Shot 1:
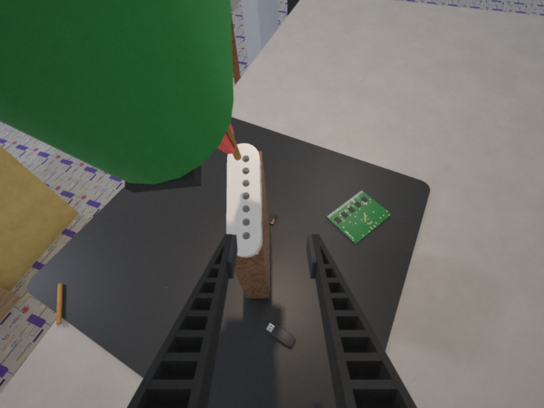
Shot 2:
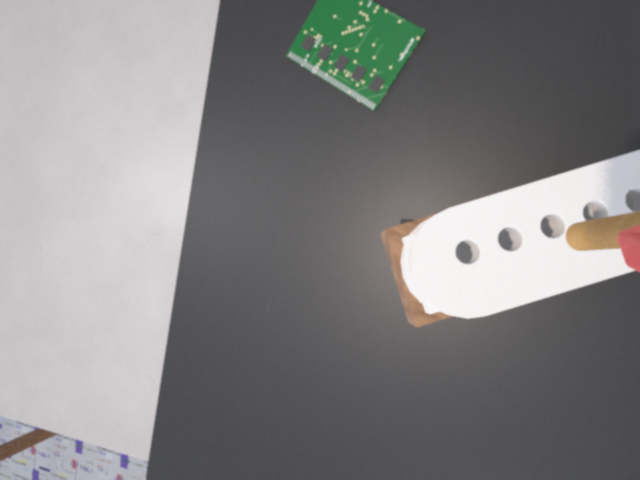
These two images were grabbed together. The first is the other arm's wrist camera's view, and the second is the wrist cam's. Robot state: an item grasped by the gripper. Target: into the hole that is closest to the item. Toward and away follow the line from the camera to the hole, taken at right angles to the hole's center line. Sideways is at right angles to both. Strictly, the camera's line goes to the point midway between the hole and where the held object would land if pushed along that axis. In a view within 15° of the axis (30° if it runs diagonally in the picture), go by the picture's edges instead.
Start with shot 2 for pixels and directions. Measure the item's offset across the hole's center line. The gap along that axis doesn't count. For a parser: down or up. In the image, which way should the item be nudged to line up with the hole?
up
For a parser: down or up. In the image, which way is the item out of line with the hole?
down
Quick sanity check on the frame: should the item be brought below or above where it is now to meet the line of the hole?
Above
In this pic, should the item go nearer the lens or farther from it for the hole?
Nearer
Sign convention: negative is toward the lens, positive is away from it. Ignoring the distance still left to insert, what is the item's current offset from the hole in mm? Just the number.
0.9
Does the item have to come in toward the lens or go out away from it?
in
